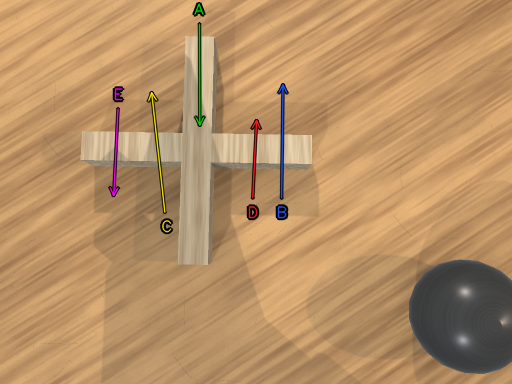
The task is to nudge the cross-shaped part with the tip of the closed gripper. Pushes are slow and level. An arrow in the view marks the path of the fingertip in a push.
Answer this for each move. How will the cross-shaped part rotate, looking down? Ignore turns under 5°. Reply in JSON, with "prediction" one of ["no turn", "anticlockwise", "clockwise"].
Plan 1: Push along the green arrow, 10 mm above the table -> {"prediction": "no turn"}
